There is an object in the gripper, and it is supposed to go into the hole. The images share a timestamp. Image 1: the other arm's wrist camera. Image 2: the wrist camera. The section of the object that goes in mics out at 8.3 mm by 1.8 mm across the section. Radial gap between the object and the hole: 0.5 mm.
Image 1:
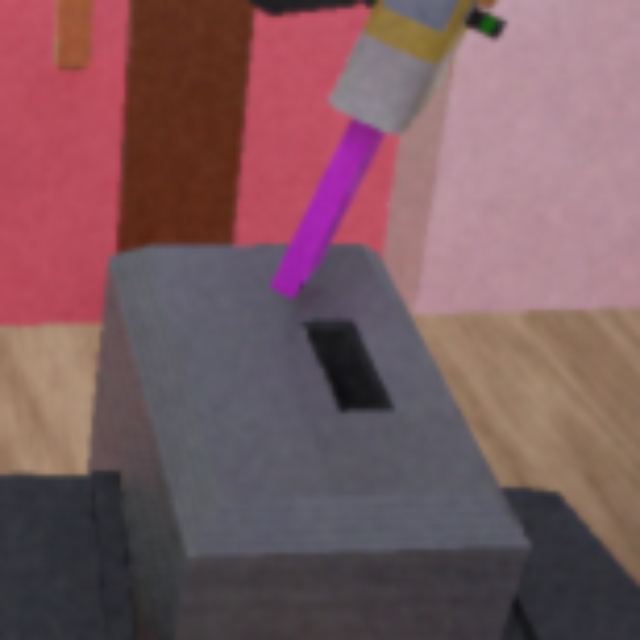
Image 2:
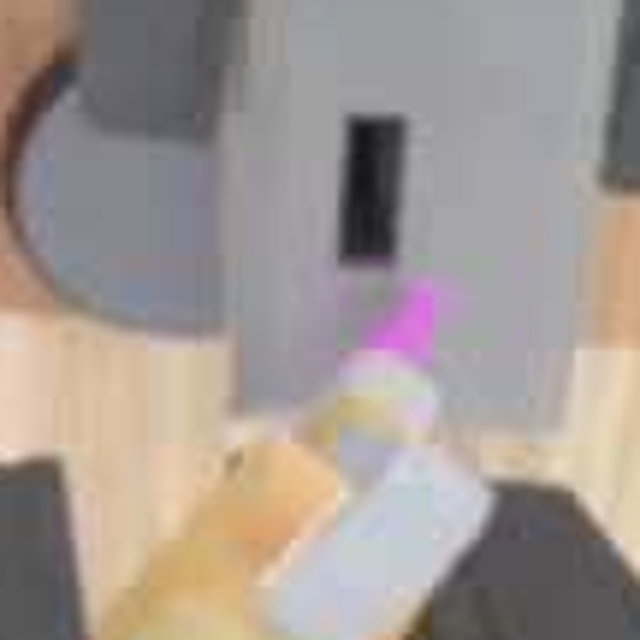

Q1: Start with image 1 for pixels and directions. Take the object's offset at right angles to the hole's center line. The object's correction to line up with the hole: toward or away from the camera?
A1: Toward

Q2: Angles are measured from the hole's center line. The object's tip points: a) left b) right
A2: a

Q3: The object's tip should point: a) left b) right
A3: b

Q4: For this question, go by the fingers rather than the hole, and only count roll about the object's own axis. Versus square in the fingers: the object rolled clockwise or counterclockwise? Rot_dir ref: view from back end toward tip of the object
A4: Clockwise

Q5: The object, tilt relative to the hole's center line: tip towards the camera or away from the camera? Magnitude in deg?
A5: Towards, 10 degrees

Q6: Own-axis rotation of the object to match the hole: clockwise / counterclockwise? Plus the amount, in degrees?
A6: Counterclockwise, 31 degrees

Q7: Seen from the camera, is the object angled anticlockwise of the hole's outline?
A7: No

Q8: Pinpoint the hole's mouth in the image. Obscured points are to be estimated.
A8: (346, 364)

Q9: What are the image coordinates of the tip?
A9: (294, 276)

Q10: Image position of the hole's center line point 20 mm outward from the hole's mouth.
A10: (403, 101)

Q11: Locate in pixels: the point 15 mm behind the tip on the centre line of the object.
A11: (387, 88)

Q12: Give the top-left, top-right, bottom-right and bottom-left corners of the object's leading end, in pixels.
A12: (296, 254), (318, 265), (292, 299), (269, 287)

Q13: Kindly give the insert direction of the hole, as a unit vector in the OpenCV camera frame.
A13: [-0.02, 0.80, 0.60]

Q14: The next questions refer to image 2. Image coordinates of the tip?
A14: (394, 326)

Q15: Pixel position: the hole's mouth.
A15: (371, 192)

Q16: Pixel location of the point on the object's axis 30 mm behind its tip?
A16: (259, 605)

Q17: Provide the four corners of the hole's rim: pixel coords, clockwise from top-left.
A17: (352, 121), (401, 122), (389, 262), (341, 260)

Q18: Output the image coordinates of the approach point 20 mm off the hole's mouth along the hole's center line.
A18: (397, 338)

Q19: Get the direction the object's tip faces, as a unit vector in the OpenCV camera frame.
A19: [0.45, -0.45, 0.77]

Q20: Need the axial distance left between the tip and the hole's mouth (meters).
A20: 0.0018 m

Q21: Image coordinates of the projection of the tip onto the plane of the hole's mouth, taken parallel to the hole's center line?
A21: (391, 313)

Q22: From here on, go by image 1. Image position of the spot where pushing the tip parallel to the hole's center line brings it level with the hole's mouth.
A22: (290, 296)
